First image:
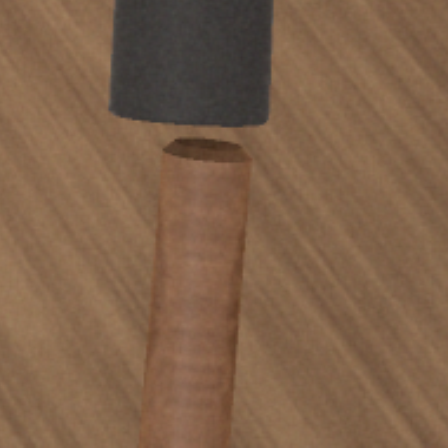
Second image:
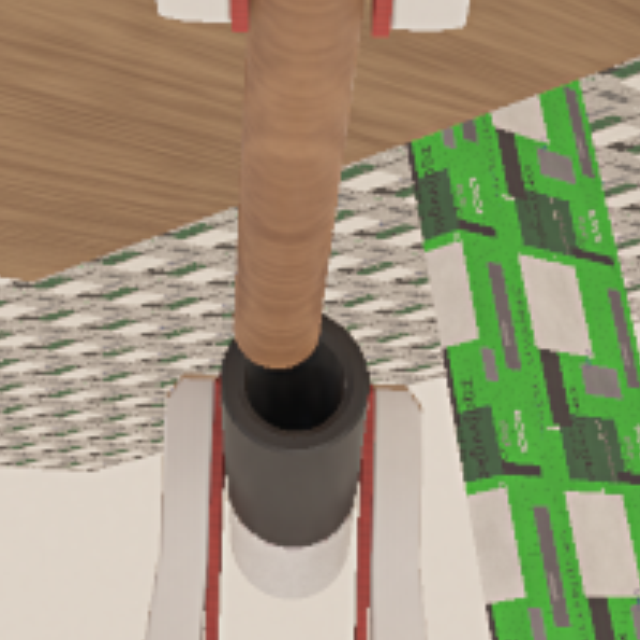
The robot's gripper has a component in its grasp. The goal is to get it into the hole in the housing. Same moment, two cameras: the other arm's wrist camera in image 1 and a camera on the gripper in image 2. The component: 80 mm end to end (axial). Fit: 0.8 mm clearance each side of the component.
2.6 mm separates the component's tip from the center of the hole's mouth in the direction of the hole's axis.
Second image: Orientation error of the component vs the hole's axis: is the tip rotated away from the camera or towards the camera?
Towards

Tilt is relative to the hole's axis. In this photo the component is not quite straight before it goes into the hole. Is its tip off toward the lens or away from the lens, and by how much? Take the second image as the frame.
Toward the lens, 2°

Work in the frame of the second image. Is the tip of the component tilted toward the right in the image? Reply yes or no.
no

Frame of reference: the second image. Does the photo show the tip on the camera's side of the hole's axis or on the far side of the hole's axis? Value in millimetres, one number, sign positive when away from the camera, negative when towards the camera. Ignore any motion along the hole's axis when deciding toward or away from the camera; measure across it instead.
3.8

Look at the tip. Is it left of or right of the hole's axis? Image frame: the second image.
Left

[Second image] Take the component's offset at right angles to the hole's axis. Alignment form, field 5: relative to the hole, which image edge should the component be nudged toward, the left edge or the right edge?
Right edge
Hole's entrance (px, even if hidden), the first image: x=188, y=118
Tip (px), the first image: x=207, y=143
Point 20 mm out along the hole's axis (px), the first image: x=178, y=339
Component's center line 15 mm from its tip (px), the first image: x=195, y=303
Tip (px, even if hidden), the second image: x=276, y=331
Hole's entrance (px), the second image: x=294, y=378
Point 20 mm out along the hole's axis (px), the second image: x=296, y=298
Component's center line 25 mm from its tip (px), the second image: x=286, y=212
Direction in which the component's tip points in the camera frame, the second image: [0.01, 0.60, 0.80]
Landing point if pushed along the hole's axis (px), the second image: x=276, y=341
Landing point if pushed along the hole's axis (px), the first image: x=209, y=116

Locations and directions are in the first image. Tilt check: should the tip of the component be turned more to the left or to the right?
left

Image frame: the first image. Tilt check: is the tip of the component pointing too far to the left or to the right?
right

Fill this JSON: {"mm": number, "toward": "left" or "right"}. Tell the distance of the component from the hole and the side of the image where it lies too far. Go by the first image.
{"mm": 2.0, "toward": "right"}
